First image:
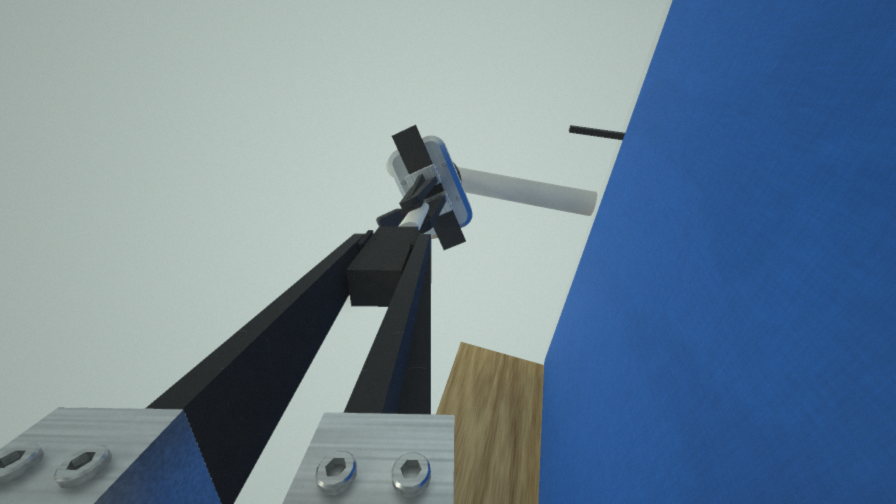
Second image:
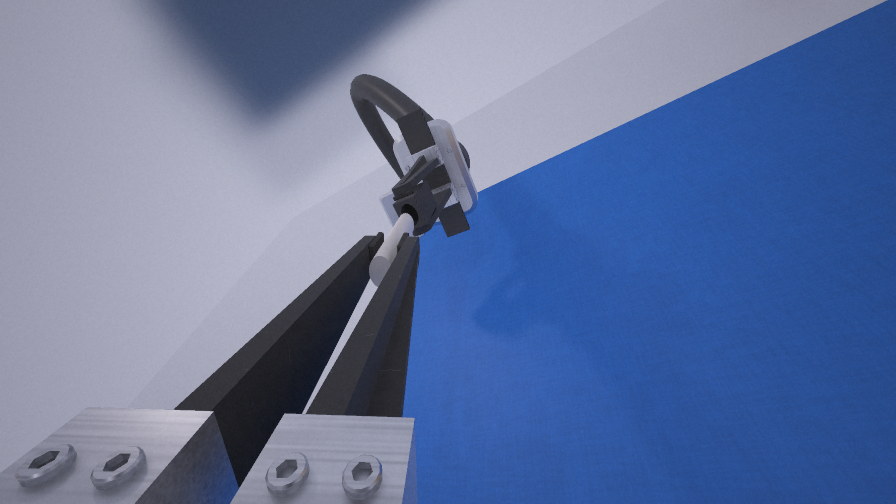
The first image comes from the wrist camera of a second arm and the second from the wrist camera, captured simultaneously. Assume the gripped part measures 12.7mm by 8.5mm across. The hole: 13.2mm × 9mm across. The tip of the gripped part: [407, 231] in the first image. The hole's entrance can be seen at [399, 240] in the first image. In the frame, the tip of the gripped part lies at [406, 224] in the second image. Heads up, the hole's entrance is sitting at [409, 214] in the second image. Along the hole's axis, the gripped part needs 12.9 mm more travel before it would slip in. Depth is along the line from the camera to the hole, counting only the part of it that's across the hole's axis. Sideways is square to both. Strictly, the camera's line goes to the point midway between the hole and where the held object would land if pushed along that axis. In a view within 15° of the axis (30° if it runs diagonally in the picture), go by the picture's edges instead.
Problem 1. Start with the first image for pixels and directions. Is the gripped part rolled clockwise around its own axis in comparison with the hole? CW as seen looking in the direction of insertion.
yes
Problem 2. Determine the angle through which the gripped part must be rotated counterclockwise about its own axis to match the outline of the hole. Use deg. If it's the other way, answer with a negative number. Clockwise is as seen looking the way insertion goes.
23
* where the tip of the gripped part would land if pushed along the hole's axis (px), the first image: [403, 239]
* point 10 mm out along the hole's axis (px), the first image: [402, 233]
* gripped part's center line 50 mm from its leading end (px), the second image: [386, 261]
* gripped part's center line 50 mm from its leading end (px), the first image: [418, 211]
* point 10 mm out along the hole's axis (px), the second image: [406, 220]
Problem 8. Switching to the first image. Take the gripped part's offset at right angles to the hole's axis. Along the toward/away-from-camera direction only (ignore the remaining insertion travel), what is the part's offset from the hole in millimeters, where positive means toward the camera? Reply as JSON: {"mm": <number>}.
{"mm": 1.0}
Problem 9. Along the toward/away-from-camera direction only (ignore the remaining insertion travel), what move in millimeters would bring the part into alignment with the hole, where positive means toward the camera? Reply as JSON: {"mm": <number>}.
{"mm": -1.0}
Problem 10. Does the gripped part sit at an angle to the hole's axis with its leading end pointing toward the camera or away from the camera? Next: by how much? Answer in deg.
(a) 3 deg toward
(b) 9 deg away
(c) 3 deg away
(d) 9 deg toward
a
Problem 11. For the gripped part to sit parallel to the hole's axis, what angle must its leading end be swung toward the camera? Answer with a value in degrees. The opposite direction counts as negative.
-3
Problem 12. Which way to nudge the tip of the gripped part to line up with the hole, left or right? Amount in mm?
left, 1.4 mm
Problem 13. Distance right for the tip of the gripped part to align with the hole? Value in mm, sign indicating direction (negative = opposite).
-1.4
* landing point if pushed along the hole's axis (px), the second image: [410, 217]
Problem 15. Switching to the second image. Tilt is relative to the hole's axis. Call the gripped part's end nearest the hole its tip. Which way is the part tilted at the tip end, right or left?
Left
